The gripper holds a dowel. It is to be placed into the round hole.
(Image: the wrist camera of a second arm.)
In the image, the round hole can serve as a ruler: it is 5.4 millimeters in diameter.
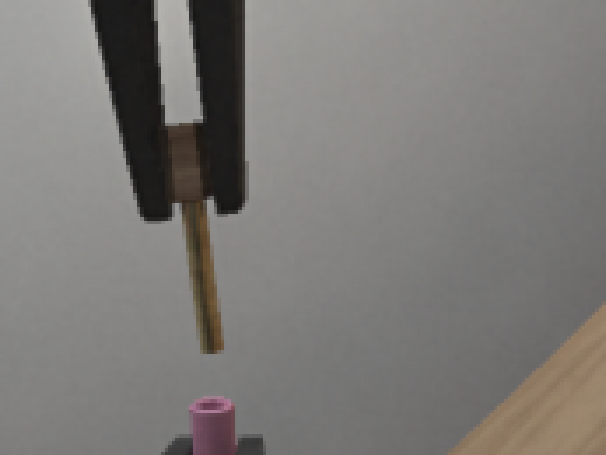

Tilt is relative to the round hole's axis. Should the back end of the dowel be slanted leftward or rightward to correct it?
It should be slanted rightward.
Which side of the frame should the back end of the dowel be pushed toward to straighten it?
Right
